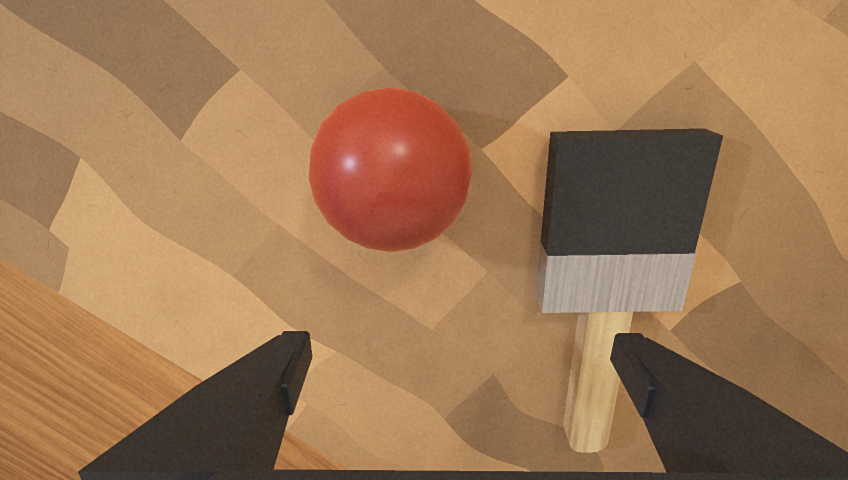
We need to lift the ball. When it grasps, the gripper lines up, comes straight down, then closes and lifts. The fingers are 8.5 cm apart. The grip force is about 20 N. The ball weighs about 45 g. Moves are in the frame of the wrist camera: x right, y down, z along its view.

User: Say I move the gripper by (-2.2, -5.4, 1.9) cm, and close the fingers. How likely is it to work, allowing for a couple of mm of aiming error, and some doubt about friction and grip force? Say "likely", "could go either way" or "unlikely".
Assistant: likely

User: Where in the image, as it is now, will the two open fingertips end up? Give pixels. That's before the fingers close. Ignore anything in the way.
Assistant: (256, 163) and (520, 164)

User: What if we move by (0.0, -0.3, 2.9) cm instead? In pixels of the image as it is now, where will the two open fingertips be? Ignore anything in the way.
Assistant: (331, 317) and (578, 319)

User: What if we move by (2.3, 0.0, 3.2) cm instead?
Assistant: (399, 324) and (642, 326)

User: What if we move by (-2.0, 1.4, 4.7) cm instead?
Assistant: (289, 355) and (511, 356)

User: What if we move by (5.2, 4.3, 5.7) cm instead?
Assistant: (474, 420) and (686, 421)

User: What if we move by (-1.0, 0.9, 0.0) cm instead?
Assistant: (274, 377) and (575, 379)

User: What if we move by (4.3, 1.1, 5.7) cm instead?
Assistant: (451, 340) and (662, 342)

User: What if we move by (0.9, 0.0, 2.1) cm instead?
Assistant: (352, 330) and (612, 332)

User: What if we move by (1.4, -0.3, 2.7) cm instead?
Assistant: (372, 318) and (622, 320)
